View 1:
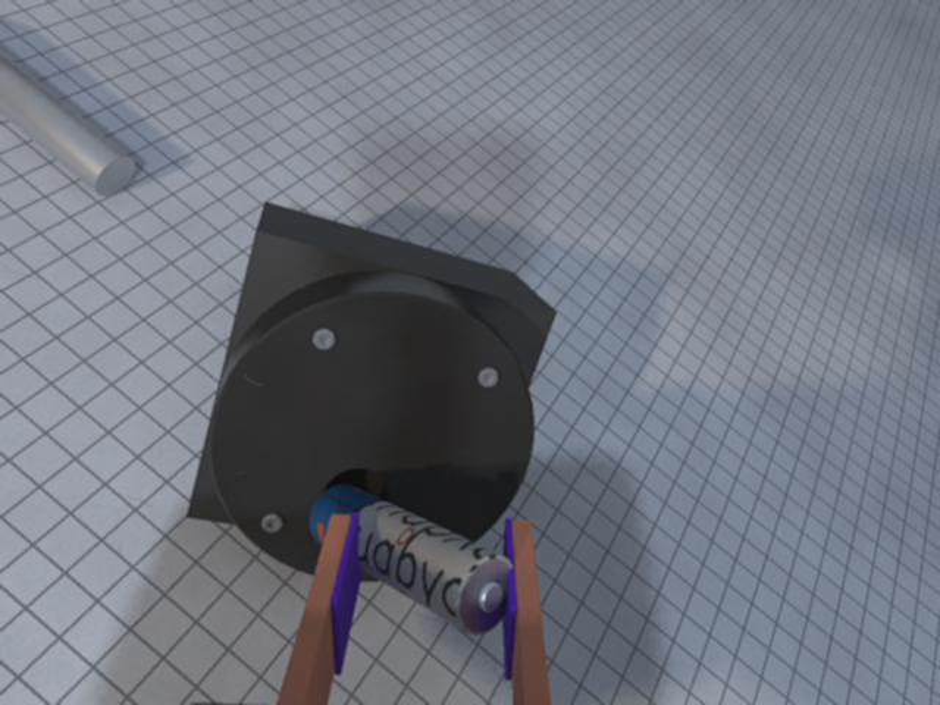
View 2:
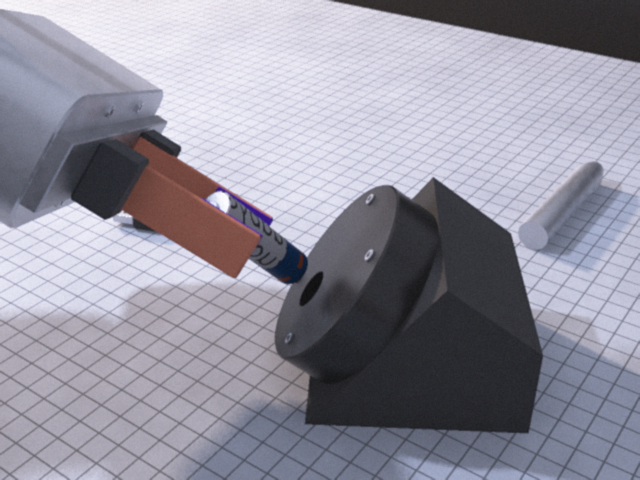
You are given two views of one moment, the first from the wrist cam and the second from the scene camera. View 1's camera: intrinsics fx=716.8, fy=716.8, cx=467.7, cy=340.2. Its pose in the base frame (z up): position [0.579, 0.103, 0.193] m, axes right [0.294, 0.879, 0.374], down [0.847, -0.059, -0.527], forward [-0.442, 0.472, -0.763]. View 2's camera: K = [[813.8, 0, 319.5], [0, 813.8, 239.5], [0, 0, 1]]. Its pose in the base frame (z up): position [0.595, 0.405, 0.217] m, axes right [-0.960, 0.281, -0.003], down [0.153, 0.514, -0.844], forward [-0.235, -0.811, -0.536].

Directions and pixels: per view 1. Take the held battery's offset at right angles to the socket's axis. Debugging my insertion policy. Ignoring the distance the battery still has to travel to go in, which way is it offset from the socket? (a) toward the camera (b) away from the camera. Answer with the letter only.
a

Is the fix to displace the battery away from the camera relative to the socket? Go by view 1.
Yes

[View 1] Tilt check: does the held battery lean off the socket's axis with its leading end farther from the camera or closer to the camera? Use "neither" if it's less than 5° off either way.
Farther

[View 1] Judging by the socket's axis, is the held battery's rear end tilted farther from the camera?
No

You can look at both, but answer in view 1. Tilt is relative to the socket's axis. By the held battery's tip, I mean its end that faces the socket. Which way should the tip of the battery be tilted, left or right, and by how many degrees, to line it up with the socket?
Right, 29.9 degrees

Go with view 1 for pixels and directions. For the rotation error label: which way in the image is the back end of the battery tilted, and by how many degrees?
Right, 29.9°

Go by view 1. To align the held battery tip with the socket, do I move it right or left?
Right

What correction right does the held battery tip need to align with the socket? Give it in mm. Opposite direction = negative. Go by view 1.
4.8
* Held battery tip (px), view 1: (337, 515)
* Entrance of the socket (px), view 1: (356, 497)
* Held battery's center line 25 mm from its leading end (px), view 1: (403, 550)
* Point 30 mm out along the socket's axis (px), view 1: (366, 576)
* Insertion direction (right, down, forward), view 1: [-0.21, -0.34, 0.92]
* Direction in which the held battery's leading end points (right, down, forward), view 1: [-0.66, -0.10, 0.74]
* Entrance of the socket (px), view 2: (311, 288)
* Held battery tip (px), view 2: (293, 268)
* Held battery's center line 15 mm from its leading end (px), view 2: (271, 251)
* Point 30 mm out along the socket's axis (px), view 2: (247, 247)
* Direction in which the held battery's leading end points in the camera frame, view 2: [0.52, 0.43, 0.73]
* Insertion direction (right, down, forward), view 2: [0.80, 0.53, 0.28]
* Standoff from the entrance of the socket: 9.4 mm
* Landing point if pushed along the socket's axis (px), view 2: (312, 280)
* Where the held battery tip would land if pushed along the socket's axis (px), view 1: (335, 492)

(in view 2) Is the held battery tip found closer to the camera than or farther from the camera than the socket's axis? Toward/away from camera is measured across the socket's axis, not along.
Farther
